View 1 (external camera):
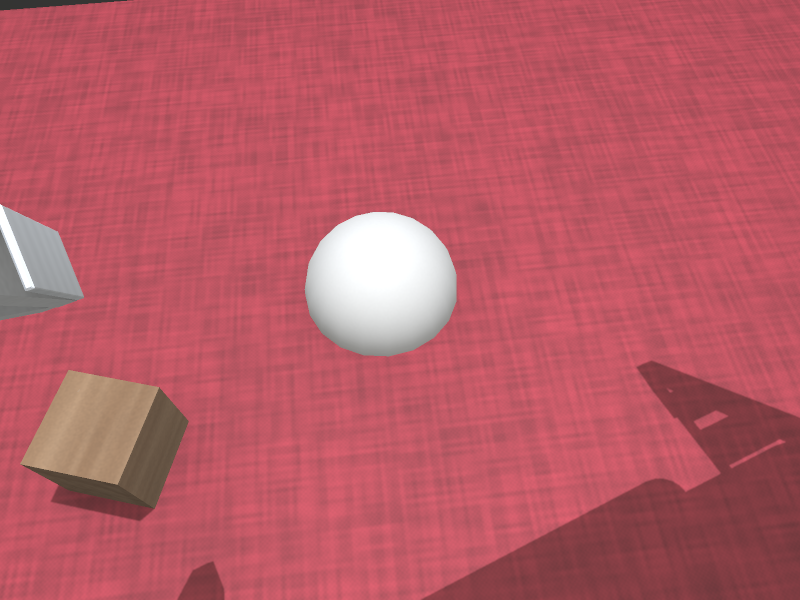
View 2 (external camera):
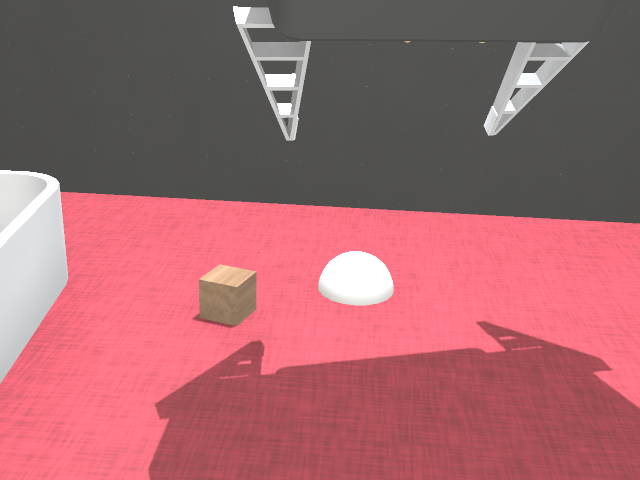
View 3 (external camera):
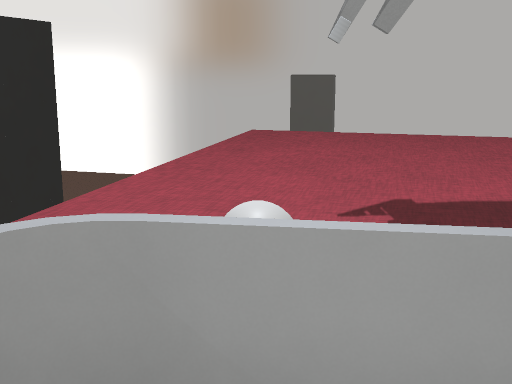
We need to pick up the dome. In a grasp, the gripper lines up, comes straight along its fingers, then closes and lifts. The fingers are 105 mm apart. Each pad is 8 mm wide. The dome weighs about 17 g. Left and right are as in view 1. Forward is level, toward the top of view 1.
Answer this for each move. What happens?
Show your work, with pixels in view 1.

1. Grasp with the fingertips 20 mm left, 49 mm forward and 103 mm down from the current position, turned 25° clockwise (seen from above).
Open fingertips: (209, 262) and (553, 262)
Their height above the table: 8 mm
Way in: clear.
The fingers overlap it by 18 mm from their tips.
Width at the pads: 44 mm
Once gripped, the pads press on it about 20° from head-on.
Weight: about 17 g
Center of mass: (380, 272)
The pads can hold that.
Answer: It's held firmly, and lifts cleanly.
